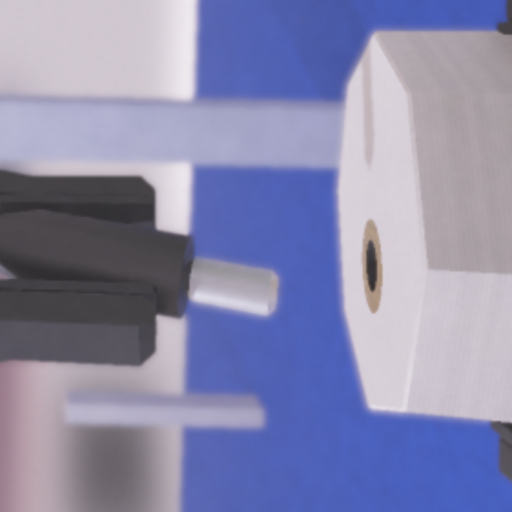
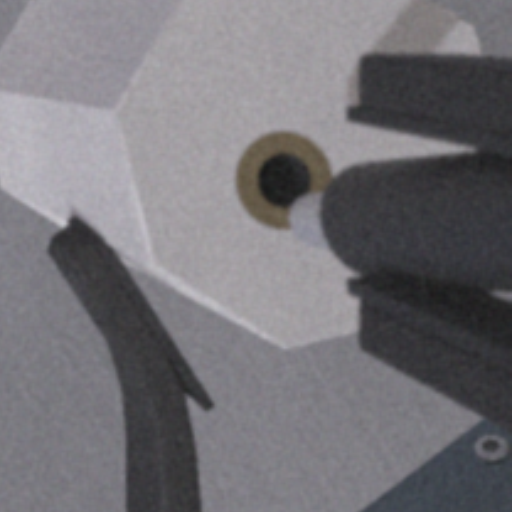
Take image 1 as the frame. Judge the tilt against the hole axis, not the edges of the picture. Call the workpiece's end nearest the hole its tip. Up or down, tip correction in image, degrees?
Up 7°
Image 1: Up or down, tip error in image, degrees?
Down 7°
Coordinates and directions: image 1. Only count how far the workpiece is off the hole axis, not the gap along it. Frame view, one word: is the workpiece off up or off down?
down
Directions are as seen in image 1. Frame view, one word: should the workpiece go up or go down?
up
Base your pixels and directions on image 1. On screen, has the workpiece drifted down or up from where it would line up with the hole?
Down
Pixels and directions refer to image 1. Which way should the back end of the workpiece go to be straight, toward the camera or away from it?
Toward the camera, by 7°.
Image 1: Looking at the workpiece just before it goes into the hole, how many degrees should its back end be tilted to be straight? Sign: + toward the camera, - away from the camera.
+7°
